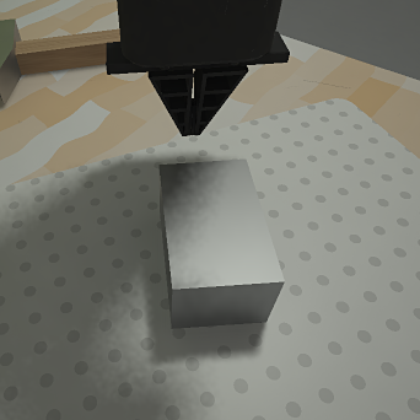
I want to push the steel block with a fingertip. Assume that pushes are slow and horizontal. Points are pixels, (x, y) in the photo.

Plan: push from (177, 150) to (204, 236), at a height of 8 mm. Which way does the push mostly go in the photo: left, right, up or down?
down

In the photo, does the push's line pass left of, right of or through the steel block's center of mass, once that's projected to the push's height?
Through it

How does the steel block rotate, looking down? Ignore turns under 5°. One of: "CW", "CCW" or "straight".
straight
